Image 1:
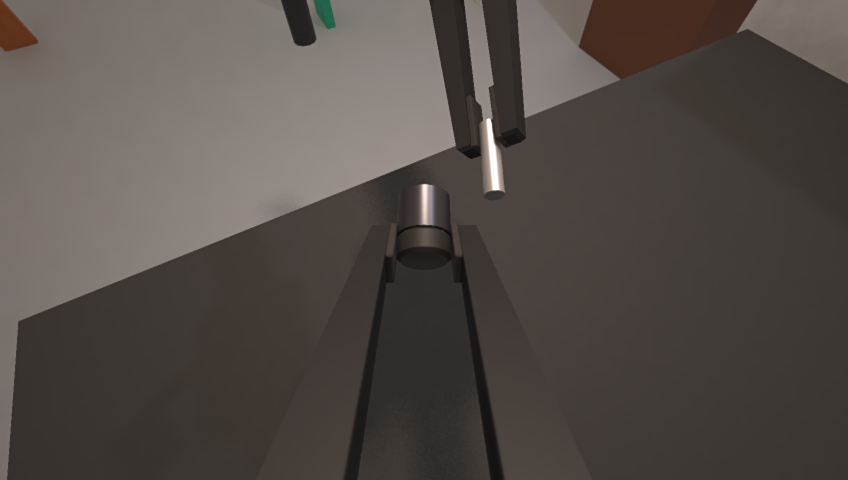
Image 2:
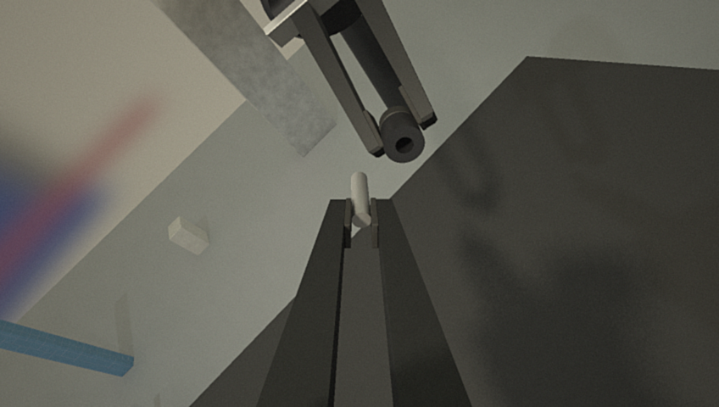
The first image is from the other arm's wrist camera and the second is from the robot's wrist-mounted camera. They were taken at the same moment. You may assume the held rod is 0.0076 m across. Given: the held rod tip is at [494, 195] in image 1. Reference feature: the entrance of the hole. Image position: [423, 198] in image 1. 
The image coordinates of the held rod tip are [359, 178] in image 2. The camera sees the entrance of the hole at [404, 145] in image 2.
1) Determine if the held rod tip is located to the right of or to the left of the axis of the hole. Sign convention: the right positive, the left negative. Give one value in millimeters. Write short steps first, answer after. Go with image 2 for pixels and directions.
Tip at [359, 178], hole at [404, 145]
Gap along the axis ≈ 2.3 mm
Pushed straight in, it lands at [358, 176]
Its miss has a component of 50.7 px to the left
Scale that way ≈ 2.2 px/mm
Offset = 50.7 / 2.2 = 23.0 mm
Answer: -23.0

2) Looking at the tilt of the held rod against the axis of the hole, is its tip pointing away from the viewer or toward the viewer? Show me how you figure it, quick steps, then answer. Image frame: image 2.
Tip at [359, 178]
30 mm back along its center line: [361, 218]
If it were straight, that would be at [363, 221]
The difference has a component of 2.9 px toward the viewer
At about 1.94 px/mm, that's 2.9 / 1.94 = 1.5 mm
Its back end leans asin(1.5 / 30) = 3° that way, so its tip points away from the viewer
Answer: away

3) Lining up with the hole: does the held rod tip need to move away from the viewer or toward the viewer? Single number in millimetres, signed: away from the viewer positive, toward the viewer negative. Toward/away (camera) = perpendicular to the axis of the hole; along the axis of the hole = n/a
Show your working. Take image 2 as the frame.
Image 2: tip at [359, 178], hole at [404, 145]
Image 1: tip at [494, 195], hole at [423, 198]
Let g be the gap along the axis, d the offset away from image 2's camera, and s the offset to the right in image 2
s ≈ -23.1 mm
In image 2 it looks 7.4 mm out along the axis: 0.5 g + 0.86 d + 0.13 s = 7.4
In image 1 it looks 1.3 mm out along the axis: 0.85 g - 0.48 d - 0.2 s = 1.3
Solving: g = 2.2 mm, d = 10.8 mm
Answer: -10.8

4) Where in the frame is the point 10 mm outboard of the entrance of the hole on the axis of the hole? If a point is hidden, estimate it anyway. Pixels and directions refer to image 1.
[423, 175]

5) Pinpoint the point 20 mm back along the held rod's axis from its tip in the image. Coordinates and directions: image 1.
[490, 149]

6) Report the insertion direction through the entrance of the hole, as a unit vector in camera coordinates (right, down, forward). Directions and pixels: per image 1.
[0.00, 0.90, -0.43]

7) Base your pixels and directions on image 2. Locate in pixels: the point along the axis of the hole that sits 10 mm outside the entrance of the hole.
[408, 156]

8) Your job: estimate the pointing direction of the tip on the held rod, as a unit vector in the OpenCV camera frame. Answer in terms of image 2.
[-0.03, -0.58, 0.81]

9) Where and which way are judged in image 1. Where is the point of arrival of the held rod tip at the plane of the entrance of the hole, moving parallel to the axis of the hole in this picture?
[495, 200]
